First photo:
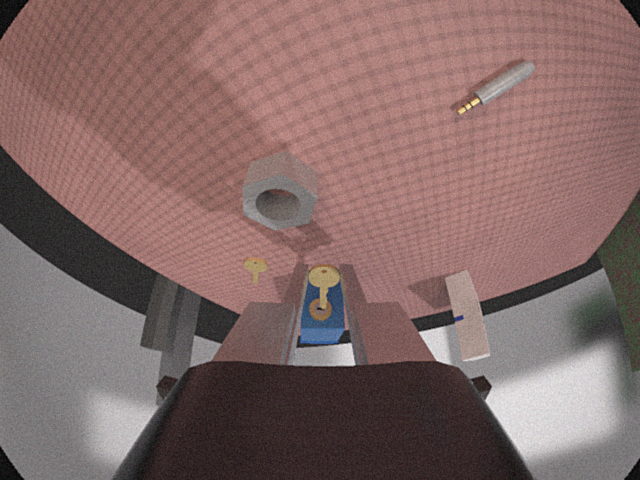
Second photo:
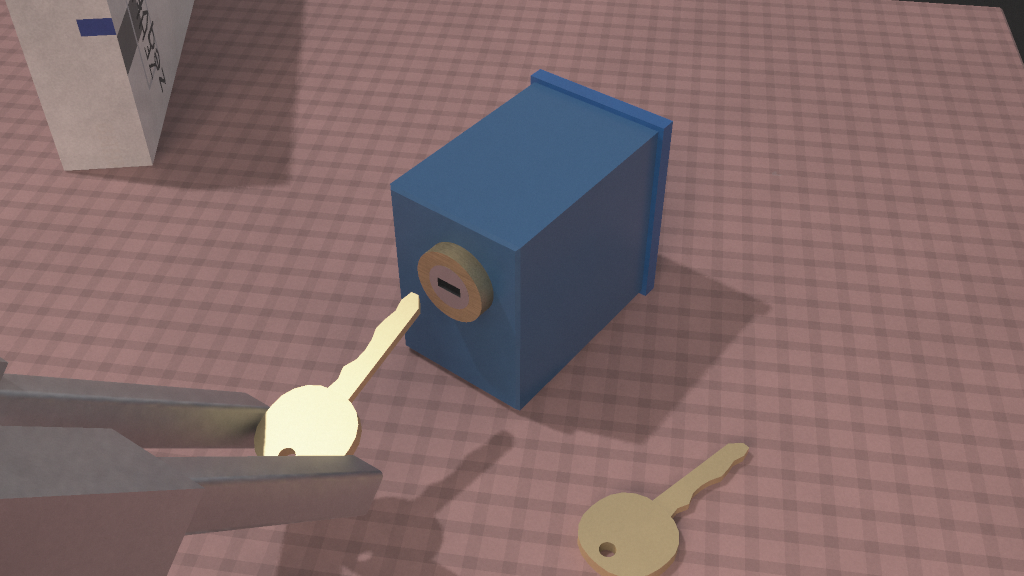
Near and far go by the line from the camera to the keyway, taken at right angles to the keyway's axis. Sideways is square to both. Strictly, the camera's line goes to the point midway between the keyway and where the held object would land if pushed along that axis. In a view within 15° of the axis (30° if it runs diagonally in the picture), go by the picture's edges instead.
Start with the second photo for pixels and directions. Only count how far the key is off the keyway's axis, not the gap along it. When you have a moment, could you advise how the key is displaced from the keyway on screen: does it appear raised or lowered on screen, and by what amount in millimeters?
Raised, 3.4 mm
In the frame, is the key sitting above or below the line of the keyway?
Above
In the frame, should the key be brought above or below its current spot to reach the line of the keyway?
Below
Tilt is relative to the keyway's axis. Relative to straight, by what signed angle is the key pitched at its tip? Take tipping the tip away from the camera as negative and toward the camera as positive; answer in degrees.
+10°
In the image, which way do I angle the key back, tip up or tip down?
Tip down
